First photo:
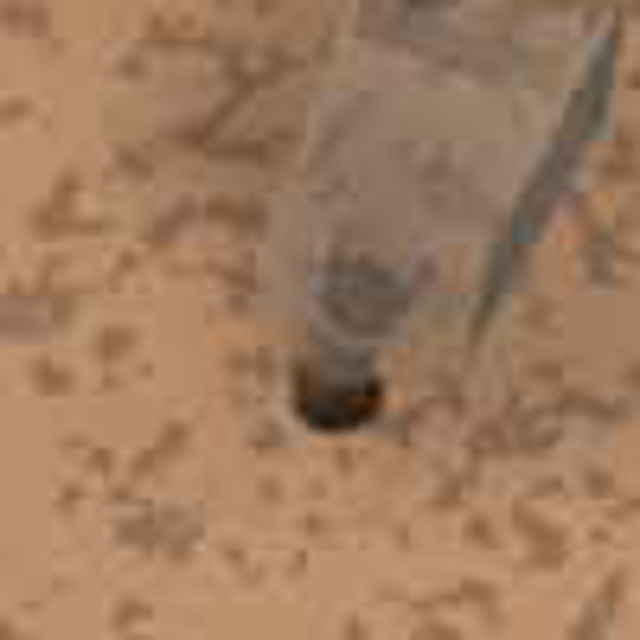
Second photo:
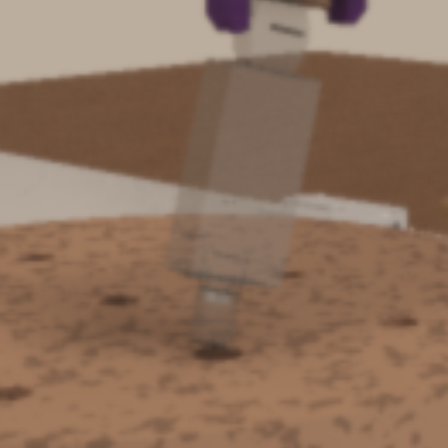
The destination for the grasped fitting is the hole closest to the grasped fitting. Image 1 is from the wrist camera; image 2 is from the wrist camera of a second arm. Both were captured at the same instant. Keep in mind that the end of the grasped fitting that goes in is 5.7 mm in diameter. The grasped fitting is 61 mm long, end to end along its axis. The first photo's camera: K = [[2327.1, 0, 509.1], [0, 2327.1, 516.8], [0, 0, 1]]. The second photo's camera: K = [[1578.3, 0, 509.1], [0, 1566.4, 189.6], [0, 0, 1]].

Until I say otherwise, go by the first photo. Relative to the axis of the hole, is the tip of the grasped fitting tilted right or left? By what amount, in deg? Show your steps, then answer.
Tip at (340, 350)
30 mm back along its center line: (460, 87)
If it were straight, that would be at (301, 76)
The difference has a component of 156.5 px right
At about 19.39 px/mm, that's 156.5 / 19.39 = 8.1 mm
Its tail end leans asin(8.1 / 30) = 16° that way, so its tip points left
Final answer: Left, 16 degrees
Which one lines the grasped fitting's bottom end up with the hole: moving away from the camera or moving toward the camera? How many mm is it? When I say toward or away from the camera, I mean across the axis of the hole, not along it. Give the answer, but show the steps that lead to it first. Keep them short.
The first photo: tip at (340, 350), hole at (336, 388)
The second photo: tip at (208, 343), hole at (217, 353)
Let g be the gap along the axis, d the offset away from the first photo's camera, and s the offset to the right in the first photo
s ≈ 0.6 mm
In the first photo it looks 2.3 mm out along the axis: 0.46 g + 0.89 d = 2.3
In the second photo it looks 1.4 mm out along the axis: 0.96 g + 0.21 d + 0.2 s = 1.4
Solving: g = 0.9 mm, d = 2.1 mm
Final answer: Toward, 2.1 mm
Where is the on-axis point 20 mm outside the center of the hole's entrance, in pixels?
(311, 223)
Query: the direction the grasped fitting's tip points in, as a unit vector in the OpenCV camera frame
[-0.27, 0.39, 0.88]
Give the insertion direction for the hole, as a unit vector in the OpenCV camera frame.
[0.00, 0.40, 0.91]
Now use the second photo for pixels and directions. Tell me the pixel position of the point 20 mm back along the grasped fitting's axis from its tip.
(239, 193)
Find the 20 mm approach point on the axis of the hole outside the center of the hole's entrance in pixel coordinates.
(213, 202)
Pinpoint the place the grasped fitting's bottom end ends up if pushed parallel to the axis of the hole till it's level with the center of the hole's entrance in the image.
(208, 349)
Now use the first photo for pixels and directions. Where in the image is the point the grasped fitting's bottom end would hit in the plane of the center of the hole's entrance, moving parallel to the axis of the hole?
(341, 357)
